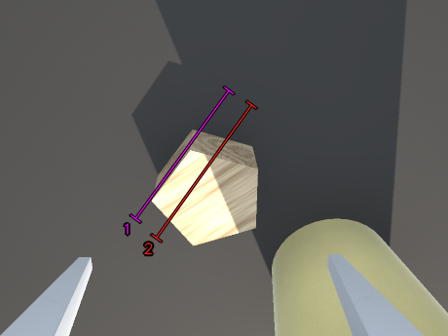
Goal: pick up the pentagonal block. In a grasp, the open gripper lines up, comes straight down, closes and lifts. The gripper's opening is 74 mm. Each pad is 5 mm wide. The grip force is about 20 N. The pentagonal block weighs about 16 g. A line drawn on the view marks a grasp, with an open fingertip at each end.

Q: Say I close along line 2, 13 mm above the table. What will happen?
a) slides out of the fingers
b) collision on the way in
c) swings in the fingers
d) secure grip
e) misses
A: d
